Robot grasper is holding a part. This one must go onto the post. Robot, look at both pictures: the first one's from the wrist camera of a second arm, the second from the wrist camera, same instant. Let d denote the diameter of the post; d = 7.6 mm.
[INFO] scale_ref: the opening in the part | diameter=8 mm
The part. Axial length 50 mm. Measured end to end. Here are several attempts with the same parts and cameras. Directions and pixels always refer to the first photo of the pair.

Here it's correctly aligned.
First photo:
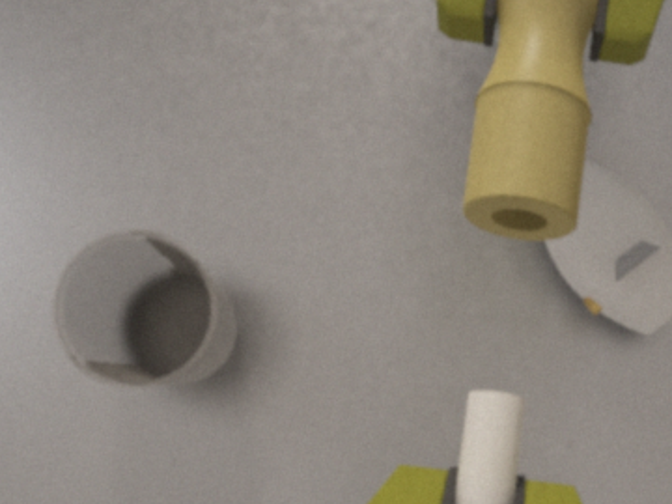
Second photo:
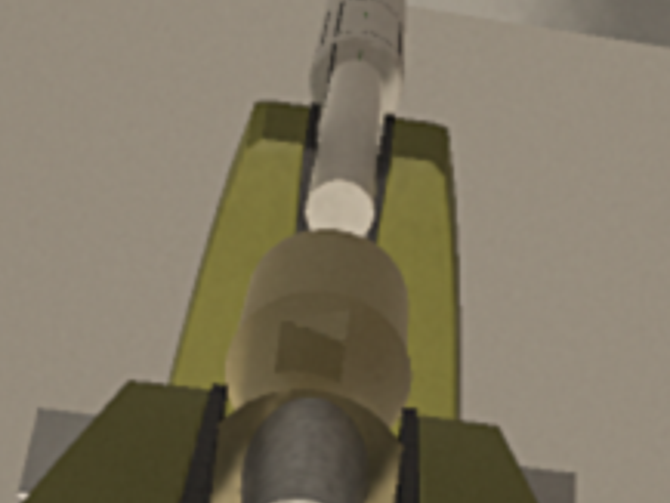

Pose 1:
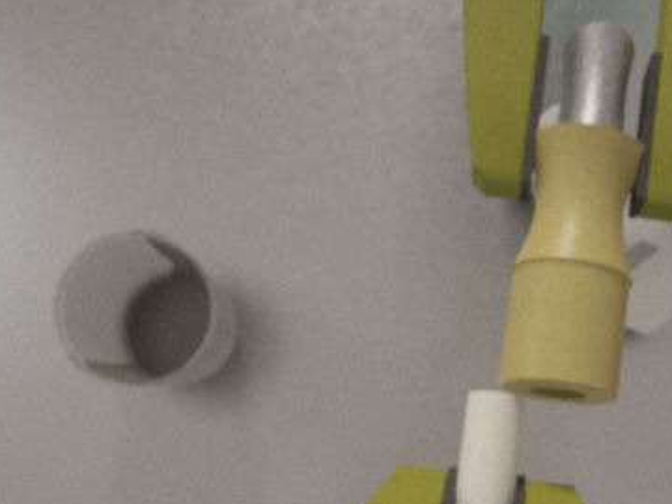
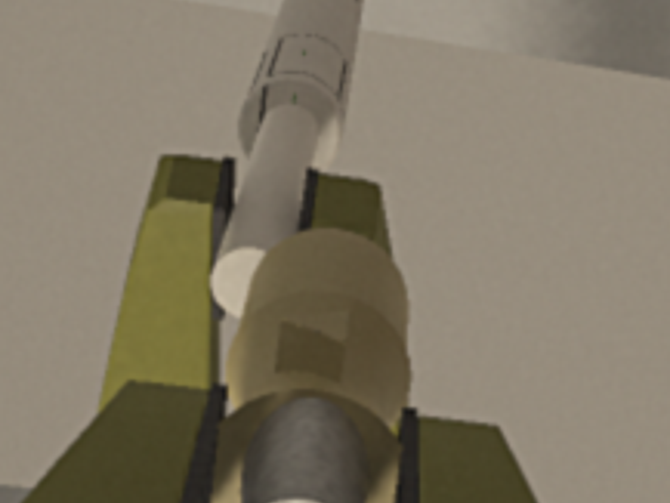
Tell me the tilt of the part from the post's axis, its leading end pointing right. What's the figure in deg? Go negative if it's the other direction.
0
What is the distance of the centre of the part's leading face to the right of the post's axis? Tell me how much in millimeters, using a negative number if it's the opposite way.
8.0
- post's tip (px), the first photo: (497, 397)
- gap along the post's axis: 1.5 mm

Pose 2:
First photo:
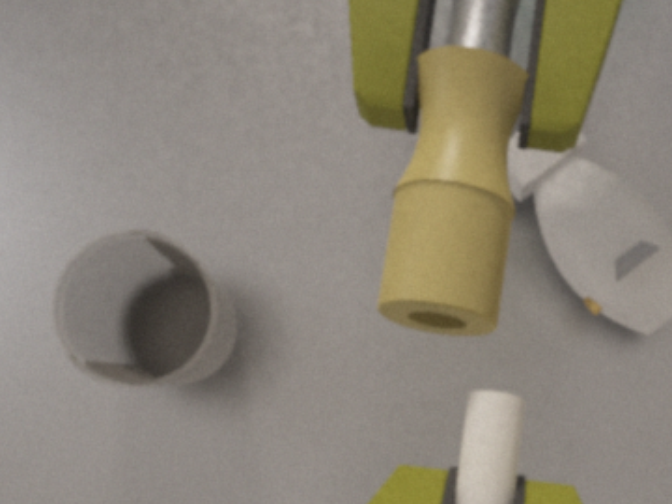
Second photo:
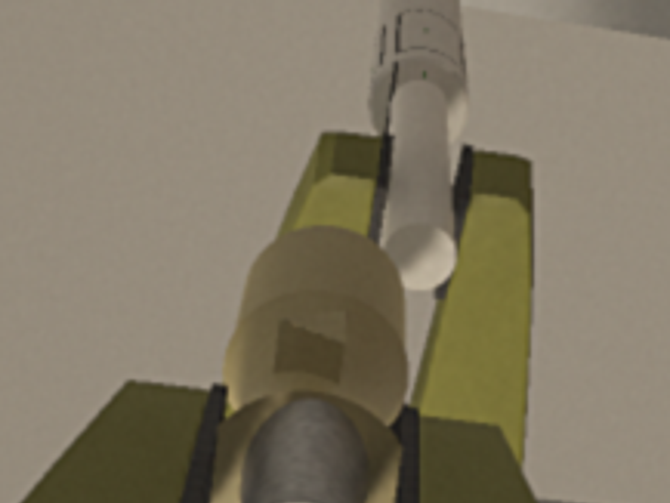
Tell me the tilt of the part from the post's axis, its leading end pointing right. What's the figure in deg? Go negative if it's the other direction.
-1
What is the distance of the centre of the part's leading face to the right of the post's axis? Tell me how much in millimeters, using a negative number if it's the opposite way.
-9.2
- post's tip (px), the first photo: (497, 397)
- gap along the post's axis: 8.8 mm
